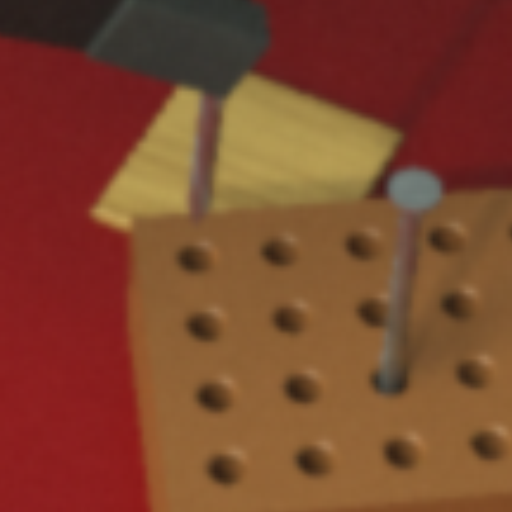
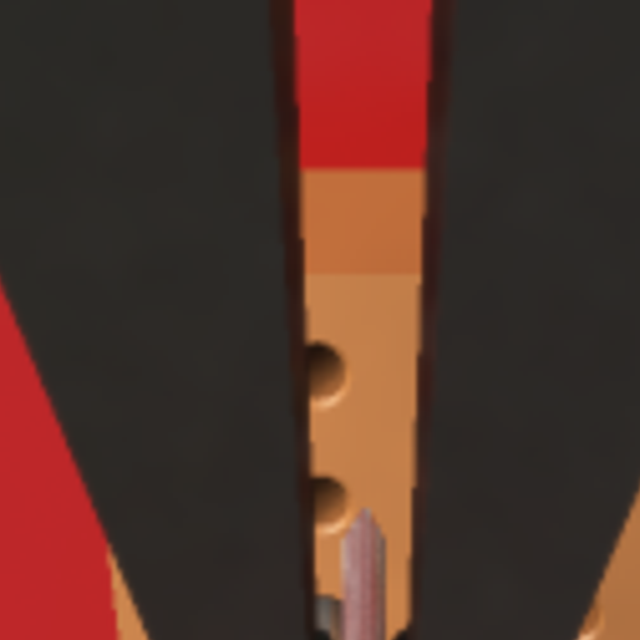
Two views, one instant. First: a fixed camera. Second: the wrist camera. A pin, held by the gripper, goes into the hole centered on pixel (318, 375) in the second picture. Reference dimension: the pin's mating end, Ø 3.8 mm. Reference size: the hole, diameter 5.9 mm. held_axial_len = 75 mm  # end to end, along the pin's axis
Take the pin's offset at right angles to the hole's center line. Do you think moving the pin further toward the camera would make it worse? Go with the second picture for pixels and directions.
Yes
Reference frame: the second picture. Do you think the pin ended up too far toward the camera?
Yes
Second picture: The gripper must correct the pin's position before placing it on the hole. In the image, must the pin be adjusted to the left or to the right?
To the left
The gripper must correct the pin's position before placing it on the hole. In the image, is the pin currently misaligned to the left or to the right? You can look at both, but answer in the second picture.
To the right
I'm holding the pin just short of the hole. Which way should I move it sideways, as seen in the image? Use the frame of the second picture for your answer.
Left.
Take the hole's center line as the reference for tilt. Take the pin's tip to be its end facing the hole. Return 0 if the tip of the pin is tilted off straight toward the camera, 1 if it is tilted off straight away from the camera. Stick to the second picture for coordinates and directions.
0
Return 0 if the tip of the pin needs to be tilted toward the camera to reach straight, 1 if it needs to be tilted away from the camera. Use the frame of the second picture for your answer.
1
